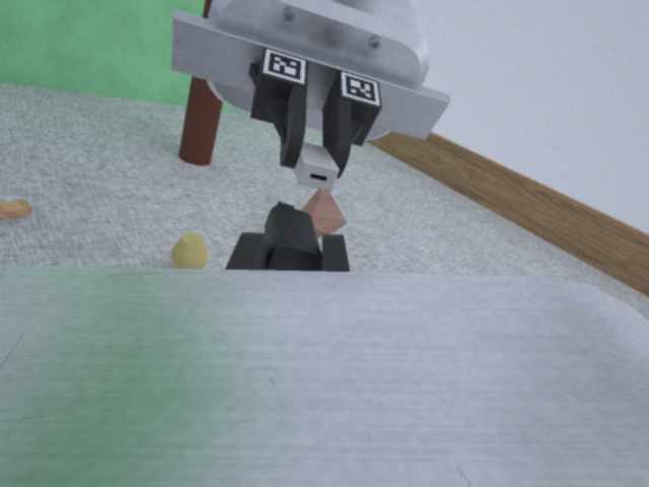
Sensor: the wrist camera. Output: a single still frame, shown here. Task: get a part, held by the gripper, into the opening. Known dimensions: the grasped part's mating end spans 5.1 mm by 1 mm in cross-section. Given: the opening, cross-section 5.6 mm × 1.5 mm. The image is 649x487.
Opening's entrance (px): (318, 177)
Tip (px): (285, 204)
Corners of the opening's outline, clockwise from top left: (310, 173), (327, 176), (326, 181), (309, 177)
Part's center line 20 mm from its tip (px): (290, 236)
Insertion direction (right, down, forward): [-0.15, -0.45, 0.88]
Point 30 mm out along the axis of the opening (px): (335, 213)
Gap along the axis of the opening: 10 mm
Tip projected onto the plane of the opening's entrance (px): (283, 193)

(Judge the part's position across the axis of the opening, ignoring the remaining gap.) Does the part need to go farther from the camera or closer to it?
Closer to the camera, by 2 mm.

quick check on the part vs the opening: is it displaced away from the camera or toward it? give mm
away from the camera, 2 mm

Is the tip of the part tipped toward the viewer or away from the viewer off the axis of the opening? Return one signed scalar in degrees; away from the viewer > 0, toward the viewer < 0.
-3

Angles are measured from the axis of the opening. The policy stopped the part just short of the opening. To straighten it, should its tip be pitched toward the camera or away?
Its tip should be pitched away from the camera.

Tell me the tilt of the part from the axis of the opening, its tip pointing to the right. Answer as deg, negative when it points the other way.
1

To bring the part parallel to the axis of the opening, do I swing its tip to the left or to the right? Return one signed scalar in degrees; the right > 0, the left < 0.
-1

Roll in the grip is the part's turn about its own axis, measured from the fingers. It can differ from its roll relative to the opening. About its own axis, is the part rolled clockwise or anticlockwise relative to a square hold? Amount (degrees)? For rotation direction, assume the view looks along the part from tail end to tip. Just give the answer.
20° clockwise
